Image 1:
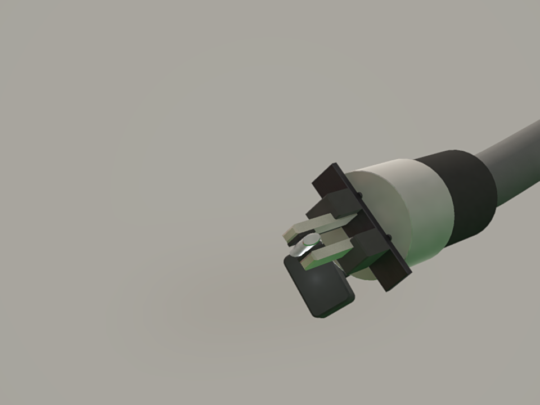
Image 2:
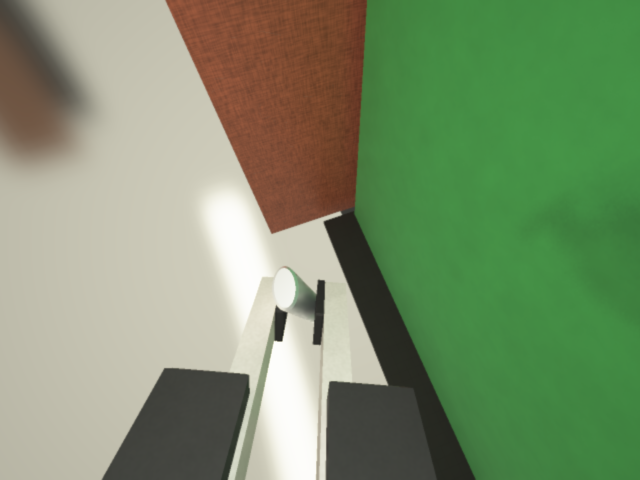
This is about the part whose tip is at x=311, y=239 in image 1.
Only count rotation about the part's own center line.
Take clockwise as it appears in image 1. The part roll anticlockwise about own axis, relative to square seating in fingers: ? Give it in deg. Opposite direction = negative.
-10
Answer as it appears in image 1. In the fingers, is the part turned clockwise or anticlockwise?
Clockwise
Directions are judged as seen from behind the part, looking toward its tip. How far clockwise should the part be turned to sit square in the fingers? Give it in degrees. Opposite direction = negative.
+10
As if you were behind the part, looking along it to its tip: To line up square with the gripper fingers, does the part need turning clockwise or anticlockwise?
Clockwise
